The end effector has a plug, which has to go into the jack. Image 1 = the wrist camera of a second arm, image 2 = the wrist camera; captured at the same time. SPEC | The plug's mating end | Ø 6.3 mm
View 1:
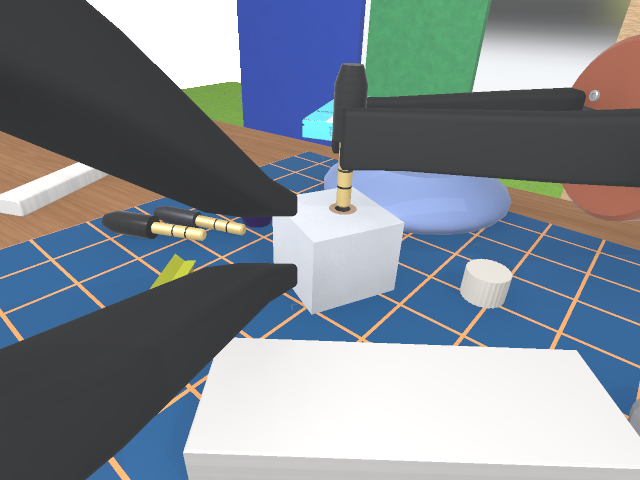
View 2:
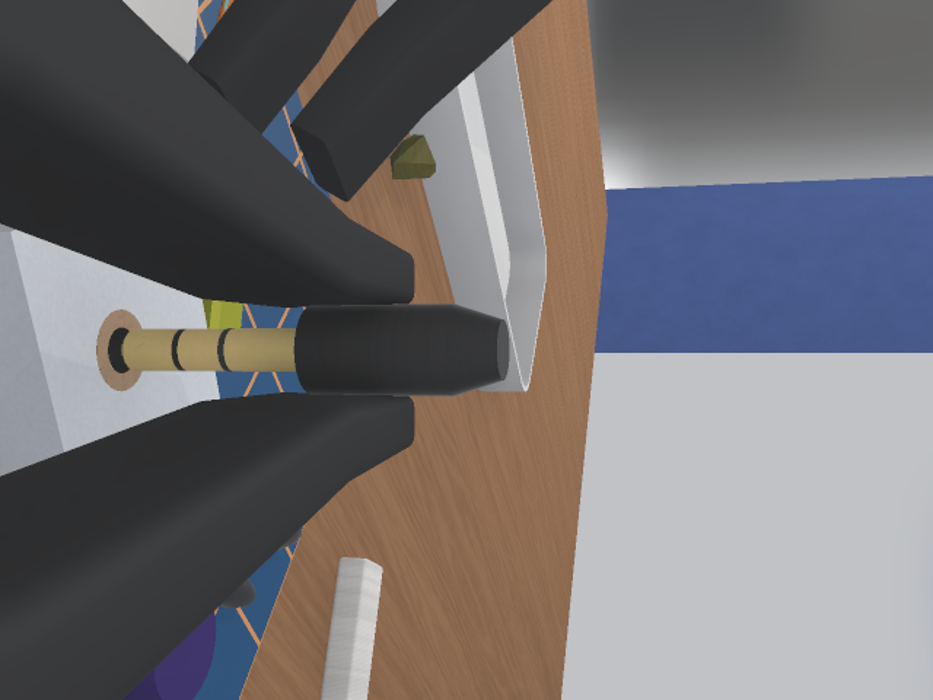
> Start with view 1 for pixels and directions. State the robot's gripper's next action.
It's lined up and straight, so push it straight in.
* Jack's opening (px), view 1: (342, 208)
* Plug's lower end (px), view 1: (343, 205)
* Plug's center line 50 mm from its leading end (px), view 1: (351, 87)
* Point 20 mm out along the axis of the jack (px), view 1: (345, 165)
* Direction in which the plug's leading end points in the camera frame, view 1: [-0.04, 0.87, 0.50]
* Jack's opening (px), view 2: (121, 350)
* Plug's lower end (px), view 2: (130, 349)
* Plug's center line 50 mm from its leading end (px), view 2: (446, 349)
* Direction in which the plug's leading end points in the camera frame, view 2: [-0.97, 0.00, 0.25]
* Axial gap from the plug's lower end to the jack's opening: 1.4 mm
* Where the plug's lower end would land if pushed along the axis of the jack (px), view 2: (121, 349)
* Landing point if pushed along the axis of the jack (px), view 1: (342, 208)
